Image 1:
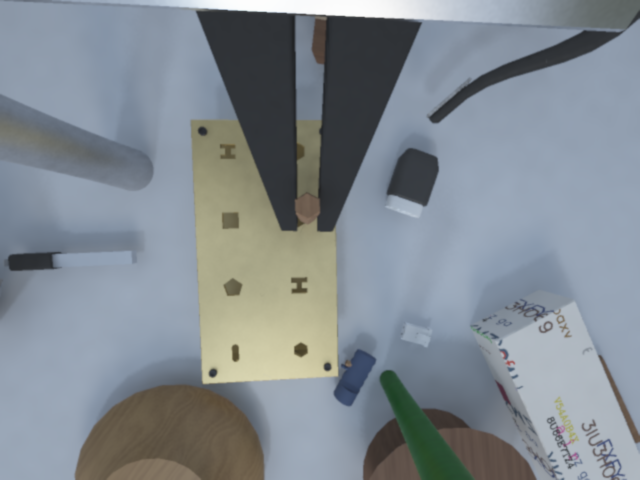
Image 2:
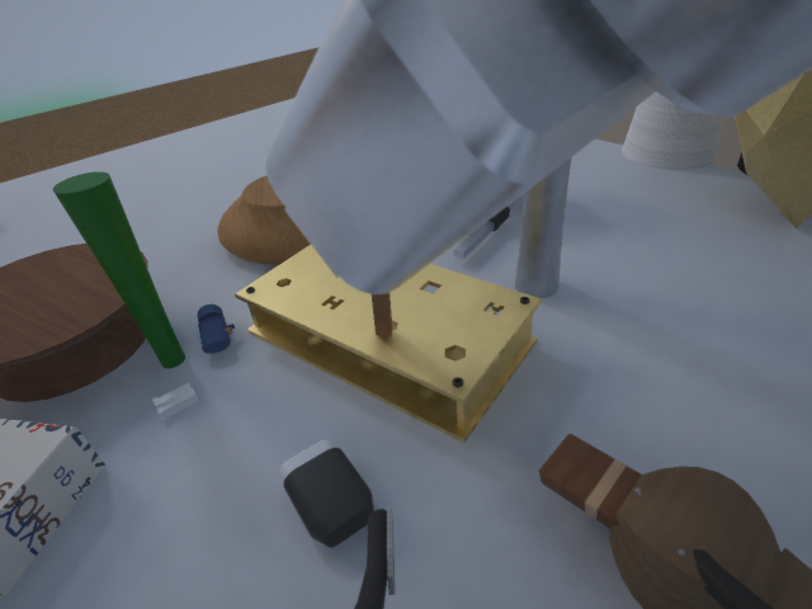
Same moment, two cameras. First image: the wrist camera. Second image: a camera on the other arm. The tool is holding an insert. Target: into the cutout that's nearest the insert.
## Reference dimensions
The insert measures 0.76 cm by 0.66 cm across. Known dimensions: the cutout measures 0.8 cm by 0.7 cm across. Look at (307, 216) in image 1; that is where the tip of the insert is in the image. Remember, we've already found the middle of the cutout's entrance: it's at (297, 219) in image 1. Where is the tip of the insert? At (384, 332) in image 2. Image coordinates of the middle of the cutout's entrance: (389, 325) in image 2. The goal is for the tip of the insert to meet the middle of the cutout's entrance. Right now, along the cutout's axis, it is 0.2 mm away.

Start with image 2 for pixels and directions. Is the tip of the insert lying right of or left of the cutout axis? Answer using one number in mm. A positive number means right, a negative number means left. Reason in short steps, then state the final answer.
Bottom at (384, 332), cutout at (389, 325)
Gap along the axis ≈ 0.2 mm
Pushed straight in, it lands at (384, 332)
Its miss has a component of 5.8 px left
Scale that way ≈ 2.43 px/mm
Offset = 5.8 / 2.43 = 2.4 mm
So: -2.4
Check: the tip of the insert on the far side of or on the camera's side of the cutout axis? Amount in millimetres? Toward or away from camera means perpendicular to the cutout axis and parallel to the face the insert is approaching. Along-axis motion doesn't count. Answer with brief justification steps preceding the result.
Bottom at (384, 332), cutout at (389, 325)
Gap along the axis ≈ 0.2 mm
Pushed straight in, it lands at (384, 332)
Its miss has a component of 6.5 px towards the camera
Scale that way ≈ 1.56 px/mm
Offset = 6.5 / 1.56 = 4.2 mm
So: 4.2 mm to the camera's side
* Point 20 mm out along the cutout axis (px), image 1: (297, 218)
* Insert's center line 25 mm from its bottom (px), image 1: (307, 213)
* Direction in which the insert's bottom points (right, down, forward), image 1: [-0.04, -0.03, 1.00]
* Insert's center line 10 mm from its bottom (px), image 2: (382, 313)
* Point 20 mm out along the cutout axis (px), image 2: (383, 286)
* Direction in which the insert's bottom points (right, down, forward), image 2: [0.04, 0.79, 0.61]
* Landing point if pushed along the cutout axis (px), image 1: (307, 216)
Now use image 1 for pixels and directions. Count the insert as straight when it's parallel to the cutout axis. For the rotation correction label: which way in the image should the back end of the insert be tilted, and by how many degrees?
Right, 2°
